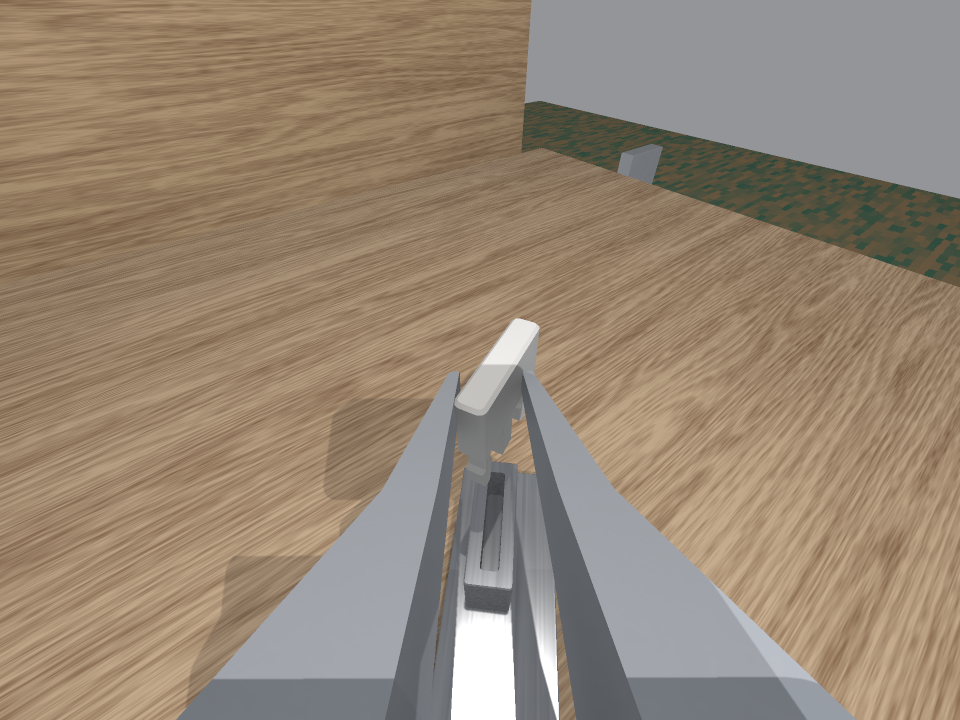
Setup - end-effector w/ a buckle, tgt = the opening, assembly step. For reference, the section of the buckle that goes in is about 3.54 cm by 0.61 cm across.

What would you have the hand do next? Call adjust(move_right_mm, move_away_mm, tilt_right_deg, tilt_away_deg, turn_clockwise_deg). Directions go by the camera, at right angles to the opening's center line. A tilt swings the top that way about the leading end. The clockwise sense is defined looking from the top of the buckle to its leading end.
adjust(-0.4, -13.7, 1, -1, -21)
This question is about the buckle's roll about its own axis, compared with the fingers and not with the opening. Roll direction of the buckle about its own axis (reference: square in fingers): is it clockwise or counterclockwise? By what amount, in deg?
26.9° clockwise
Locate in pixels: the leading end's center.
(498, 444)
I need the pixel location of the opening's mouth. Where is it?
(493, 517)
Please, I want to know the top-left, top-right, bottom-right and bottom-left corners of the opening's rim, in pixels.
(488, 471), (505, 473), (499, 572), (479, 569)
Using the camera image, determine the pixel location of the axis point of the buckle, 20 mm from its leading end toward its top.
(499, 406)
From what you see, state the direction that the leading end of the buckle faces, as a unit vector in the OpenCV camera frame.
[0.02, 0.74, 0.67]
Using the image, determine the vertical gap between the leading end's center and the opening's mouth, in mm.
26.4
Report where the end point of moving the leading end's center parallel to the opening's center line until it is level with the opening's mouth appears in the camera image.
(496, 482)
